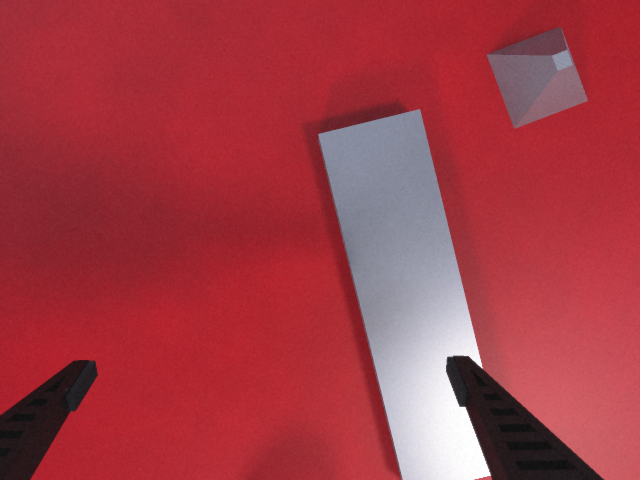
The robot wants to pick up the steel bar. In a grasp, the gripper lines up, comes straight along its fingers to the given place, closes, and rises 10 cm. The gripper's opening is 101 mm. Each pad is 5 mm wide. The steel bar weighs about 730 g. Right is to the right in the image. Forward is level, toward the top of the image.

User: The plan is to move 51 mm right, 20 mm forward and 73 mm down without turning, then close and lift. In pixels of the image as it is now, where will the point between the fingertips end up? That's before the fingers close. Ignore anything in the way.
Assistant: [406, 276]

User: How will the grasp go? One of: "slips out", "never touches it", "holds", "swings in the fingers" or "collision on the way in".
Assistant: holds
